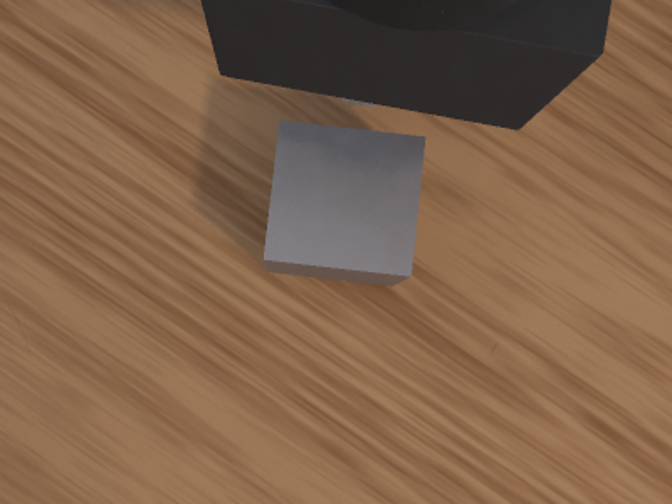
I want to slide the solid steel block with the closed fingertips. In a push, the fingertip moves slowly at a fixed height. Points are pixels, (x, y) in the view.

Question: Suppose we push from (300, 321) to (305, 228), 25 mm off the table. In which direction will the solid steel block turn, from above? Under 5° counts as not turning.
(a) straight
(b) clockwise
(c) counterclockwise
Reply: b

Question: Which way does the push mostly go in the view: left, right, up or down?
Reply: up
